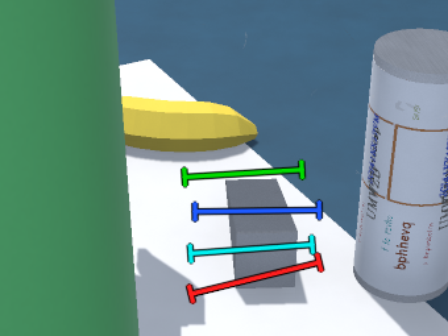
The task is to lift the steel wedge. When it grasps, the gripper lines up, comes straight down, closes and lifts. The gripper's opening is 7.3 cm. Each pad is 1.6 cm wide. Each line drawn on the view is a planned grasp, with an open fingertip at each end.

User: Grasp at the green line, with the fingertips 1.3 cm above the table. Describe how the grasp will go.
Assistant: The fingers miss it, and close on air.
